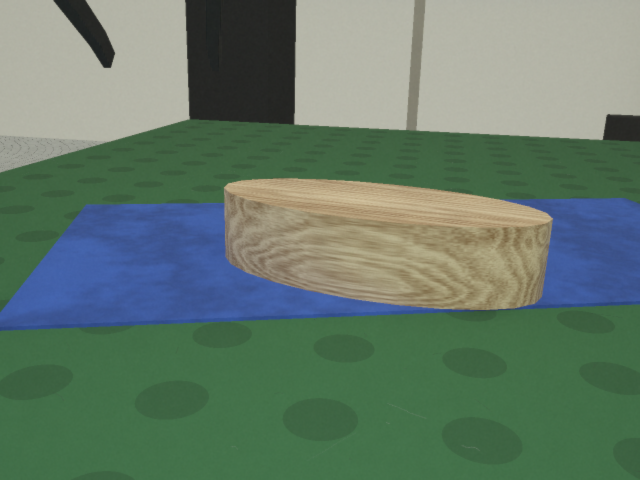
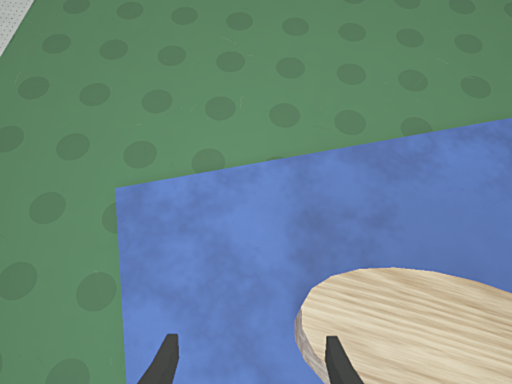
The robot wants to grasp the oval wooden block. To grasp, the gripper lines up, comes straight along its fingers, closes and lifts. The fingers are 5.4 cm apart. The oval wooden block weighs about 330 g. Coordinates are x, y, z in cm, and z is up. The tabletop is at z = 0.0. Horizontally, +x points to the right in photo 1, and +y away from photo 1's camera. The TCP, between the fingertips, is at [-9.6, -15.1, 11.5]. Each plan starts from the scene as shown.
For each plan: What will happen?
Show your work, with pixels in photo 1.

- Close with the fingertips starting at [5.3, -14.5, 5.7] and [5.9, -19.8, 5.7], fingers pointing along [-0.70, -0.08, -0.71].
Open fingertips: [432, 174] and [462, 196]
Their height above the table: 5.7 cm
Way in: clear.
Between the pads: nothing. They close 1.3 cm short of it.
Answer: The fingers miss it, and close on air.

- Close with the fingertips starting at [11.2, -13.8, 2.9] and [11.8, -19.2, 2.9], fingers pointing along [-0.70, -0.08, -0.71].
Open fingertips: [525, 221] and [569, 249]
Their height above the table: 2.9 cm
Way in: clear.
Between the pads: nothing. They close 0.3 cm short of it.
Answer: The fingers miss it, and close on air.
